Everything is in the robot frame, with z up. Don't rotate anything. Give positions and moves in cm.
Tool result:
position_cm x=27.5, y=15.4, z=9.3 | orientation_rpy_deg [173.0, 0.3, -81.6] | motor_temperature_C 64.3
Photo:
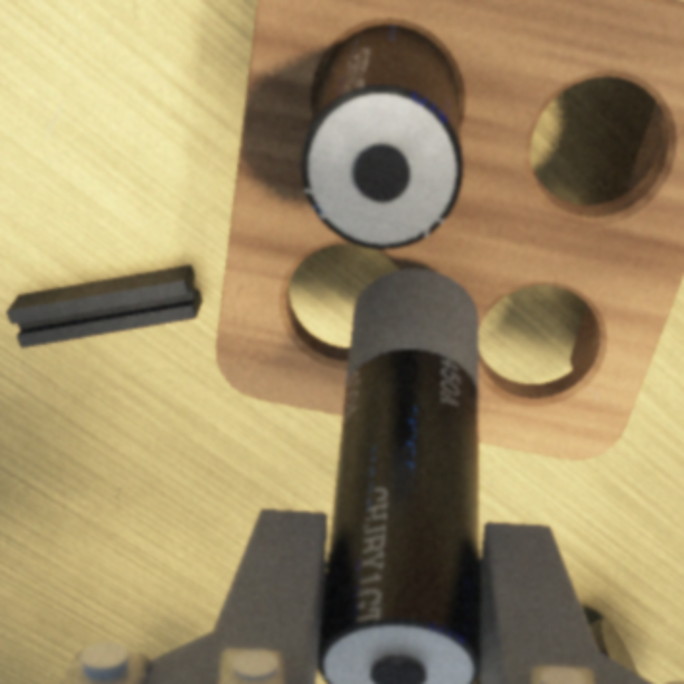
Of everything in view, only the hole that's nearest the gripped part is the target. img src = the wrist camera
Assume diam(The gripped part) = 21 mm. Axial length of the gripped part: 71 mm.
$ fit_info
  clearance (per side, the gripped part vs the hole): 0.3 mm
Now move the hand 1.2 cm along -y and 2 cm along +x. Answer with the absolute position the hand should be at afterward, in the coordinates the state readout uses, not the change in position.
x=29.5, y=14.2, z=9.3
